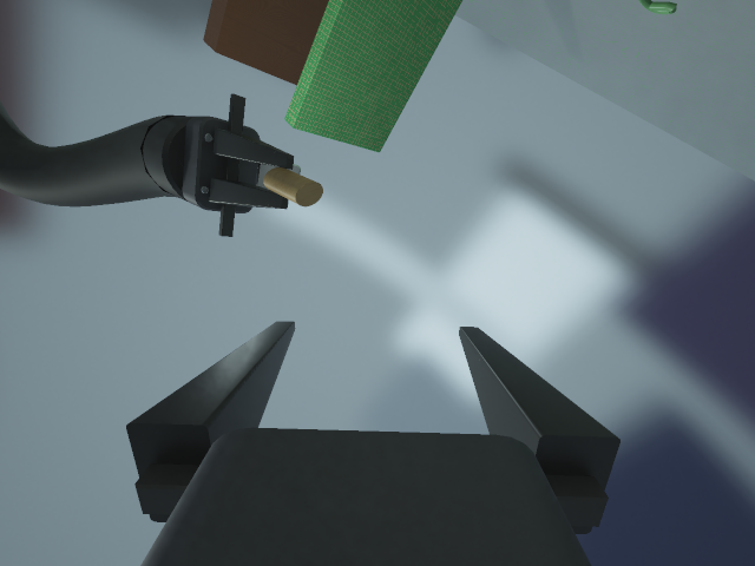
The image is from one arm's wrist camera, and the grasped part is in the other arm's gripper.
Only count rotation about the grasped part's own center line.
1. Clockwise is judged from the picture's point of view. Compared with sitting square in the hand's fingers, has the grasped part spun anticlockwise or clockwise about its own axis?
anticlockwise

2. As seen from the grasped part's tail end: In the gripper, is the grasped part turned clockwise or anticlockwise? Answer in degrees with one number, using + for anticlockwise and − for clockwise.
-26
